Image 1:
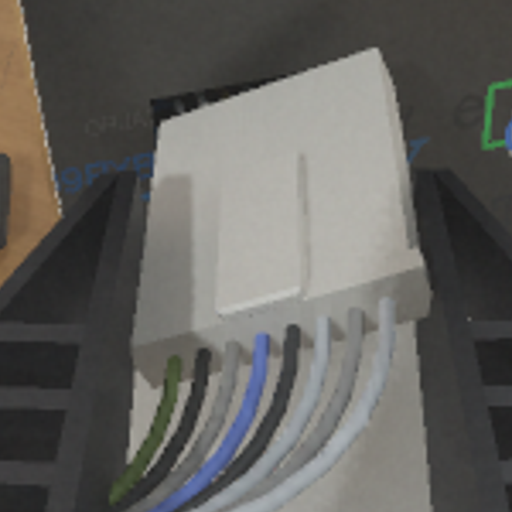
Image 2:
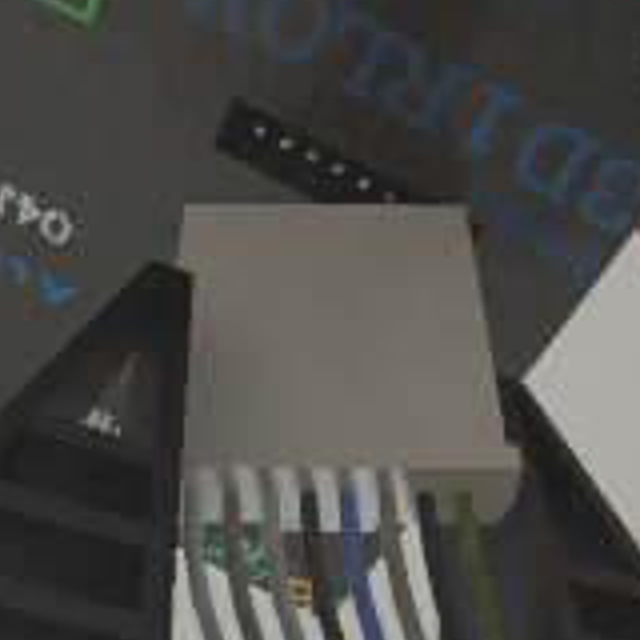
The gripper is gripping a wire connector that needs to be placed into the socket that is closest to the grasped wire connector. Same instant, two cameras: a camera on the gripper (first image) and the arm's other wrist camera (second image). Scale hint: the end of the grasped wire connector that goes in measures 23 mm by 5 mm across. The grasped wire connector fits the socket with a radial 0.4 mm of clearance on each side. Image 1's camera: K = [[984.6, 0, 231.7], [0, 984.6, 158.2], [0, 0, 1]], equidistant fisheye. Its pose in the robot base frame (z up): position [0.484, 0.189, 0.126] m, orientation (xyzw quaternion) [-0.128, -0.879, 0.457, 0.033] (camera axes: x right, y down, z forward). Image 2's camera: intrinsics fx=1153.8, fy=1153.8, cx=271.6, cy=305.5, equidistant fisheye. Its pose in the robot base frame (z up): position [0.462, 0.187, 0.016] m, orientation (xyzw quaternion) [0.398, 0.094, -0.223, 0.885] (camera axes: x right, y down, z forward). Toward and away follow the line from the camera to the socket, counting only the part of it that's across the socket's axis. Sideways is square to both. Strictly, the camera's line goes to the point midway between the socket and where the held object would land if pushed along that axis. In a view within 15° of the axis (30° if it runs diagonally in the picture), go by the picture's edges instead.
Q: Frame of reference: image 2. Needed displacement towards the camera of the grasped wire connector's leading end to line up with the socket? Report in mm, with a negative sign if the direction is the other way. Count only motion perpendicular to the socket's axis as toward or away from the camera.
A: 2.1
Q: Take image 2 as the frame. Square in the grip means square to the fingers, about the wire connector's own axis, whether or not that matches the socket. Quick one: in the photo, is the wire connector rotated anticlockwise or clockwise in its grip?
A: It's rotated anticlockwise in its grip.
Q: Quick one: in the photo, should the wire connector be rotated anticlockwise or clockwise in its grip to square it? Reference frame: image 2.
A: It should be rotated clockwise in its grip.
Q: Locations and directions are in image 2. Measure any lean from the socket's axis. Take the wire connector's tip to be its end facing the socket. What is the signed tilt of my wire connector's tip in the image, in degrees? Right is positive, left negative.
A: -16°
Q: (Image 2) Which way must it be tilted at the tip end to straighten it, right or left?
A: right
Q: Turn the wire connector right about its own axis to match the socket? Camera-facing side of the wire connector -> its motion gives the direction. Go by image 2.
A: Yes
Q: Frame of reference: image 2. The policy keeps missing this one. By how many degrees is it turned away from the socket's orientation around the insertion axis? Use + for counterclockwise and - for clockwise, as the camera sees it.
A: 21°
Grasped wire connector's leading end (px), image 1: (275, 102)
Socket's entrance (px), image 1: (266, 102)
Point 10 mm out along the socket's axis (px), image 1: (295, 156)
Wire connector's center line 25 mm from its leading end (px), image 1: (277, 290)
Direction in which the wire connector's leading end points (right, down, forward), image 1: [0.03, -0.64, 0.77]
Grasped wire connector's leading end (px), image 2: (324, 226)
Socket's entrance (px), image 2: (345, 186)
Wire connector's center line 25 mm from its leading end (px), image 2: (327, 446)
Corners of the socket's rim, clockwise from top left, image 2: (232, 95), (484, 227), (454, 274), (211, 147)
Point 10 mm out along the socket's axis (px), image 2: (312, 251)
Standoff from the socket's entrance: 3.6 mm
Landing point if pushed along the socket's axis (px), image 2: (336, 204)
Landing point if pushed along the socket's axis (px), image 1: (265, 84)
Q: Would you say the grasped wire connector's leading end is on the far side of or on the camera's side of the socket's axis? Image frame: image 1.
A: Camera's side
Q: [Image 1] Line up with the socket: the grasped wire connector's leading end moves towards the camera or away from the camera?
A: Away
